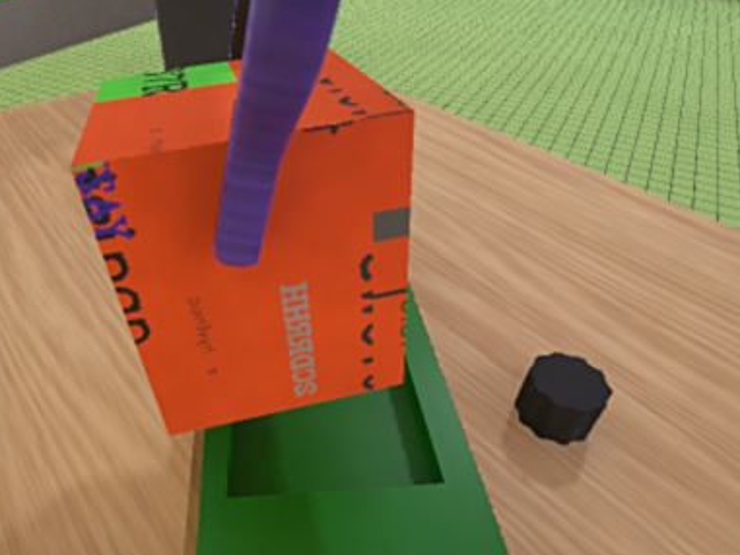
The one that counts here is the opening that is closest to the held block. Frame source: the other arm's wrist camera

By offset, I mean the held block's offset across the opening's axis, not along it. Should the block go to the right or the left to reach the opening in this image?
The right
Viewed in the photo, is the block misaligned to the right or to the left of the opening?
Left
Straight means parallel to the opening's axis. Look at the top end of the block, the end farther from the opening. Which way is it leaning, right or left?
Left
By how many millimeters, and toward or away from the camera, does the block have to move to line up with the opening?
2 mm toward the camera.
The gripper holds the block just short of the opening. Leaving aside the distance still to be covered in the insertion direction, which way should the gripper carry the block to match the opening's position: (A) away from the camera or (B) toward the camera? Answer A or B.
B
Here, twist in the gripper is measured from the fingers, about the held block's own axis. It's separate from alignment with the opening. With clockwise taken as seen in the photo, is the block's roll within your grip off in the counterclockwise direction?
Yes
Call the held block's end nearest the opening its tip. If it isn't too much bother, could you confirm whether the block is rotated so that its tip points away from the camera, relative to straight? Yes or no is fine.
No
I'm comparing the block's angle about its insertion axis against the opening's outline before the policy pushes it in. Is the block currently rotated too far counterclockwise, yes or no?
Yes.
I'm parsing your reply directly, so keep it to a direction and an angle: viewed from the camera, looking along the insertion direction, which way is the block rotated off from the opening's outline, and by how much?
counterclockwise 8°
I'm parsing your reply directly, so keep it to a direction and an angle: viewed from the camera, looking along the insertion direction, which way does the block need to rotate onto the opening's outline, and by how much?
clockwise 8°
